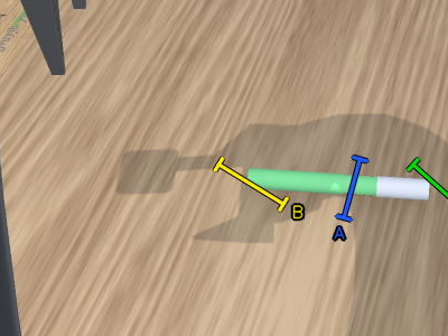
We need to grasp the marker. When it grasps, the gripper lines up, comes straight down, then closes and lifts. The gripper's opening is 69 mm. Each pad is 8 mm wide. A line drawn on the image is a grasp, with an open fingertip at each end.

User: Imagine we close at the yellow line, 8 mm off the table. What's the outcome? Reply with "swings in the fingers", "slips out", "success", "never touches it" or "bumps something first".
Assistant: slips out
